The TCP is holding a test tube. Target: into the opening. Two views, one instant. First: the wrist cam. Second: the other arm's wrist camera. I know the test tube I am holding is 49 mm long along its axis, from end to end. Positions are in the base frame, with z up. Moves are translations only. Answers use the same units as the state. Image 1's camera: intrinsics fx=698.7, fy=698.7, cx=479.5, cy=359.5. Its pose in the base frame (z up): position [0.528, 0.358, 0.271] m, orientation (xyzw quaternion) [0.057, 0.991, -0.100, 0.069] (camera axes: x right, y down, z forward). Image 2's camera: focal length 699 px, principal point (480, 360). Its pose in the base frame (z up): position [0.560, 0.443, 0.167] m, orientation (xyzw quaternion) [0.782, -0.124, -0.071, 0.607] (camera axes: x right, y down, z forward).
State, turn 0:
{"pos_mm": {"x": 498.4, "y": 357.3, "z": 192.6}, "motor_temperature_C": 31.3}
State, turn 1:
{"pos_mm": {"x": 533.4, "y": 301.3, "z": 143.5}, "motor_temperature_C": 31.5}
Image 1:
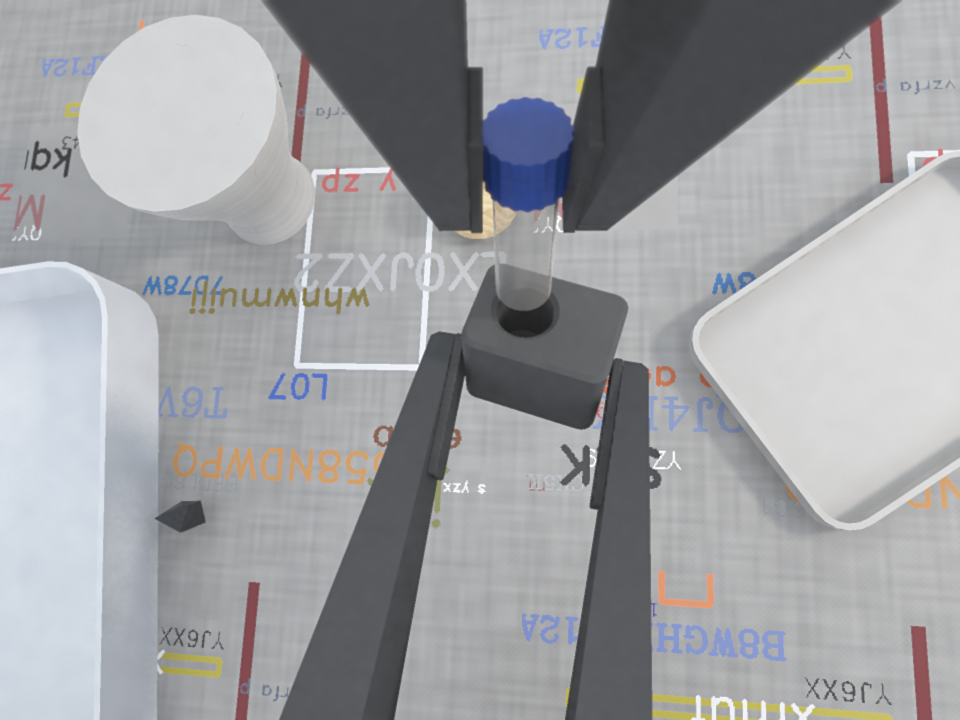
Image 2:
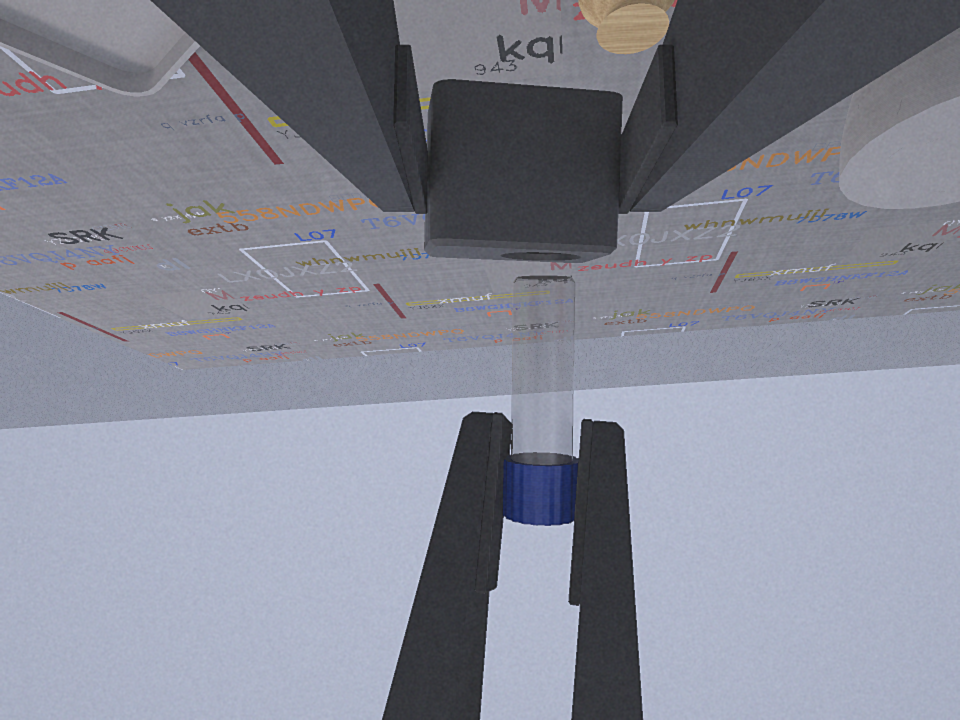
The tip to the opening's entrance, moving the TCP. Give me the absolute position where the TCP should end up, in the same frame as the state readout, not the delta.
{"x": 533.7, "y": 305.4, "z": 140.6}
